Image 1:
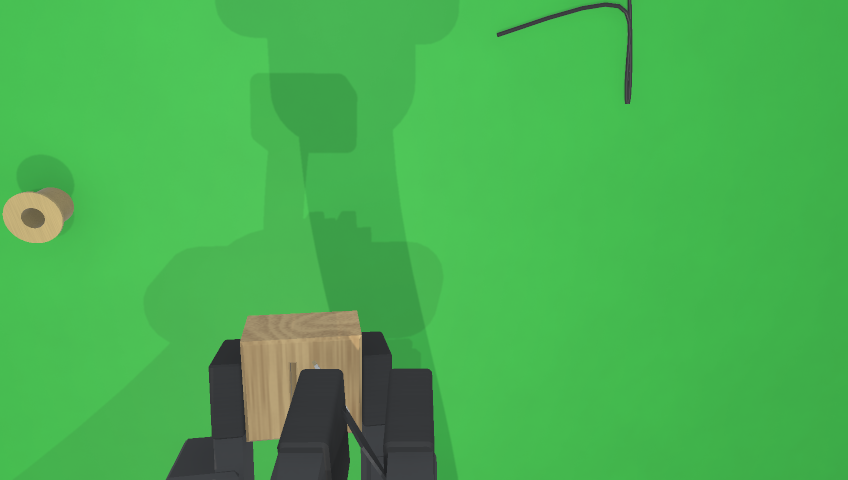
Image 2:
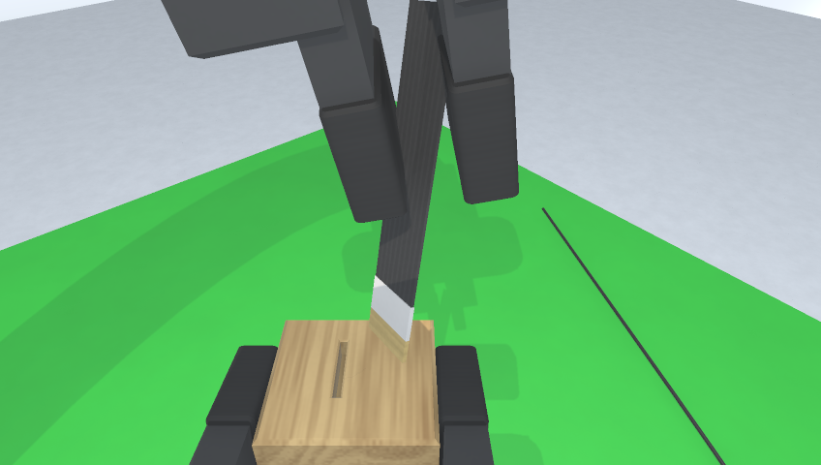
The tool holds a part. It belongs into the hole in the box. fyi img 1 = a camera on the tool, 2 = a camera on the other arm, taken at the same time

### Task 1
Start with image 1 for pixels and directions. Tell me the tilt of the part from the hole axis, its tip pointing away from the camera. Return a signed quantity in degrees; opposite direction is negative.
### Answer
+14
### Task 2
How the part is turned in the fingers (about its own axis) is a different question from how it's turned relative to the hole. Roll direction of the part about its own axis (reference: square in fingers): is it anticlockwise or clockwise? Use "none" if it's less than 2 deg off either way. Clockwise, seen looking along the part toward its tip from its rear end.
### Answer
anticlockwise
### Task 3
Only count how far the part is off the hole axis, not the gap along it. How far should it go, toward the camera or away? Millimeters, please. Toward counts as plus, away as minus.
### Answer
-2.9 mm
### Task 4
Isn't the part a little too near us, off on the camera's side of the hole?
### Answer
Yes
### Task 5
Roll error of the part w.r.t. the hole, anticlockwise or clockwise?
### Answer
anticlockwise
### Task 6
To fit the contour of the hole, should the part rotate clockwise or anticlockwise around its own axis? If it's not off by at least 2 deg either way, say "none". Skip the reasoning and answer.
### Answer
clockwise
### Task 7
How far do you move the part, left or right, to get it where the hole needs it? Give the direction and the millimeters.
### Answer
7.5 mm left
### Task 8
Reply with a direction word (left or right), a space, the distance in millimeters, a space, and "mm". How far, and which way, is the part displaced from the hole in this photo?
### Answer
right 7.5 mm
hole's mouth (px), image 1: (293, 386)
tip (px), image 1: (326, 380)
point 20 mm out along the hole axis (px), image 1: (290, 437)
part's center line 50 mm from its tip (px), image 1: (379, 469)
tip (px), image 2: (386, 343)
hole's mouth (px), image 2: (340, 367)
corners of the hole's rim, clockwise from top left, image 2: (340, 340), (347, 340), (340, 396), (331, 396)
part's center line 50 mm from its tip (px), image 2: (430, 26)
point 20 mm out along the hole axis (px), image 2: (329, 273)
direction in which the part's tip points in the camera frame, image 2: [-0.13, 0.92, 0.36]
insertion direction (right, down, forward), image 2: [0.00, 0.82, 0.57]
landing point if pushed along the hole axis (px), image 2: (386, 355)
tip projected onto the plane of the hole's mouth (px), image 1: (326, 374)
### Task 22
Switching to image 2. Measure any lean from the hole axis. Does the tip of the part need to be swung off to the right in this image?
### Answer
Yes.
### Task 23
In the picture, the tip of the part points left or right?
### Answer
left
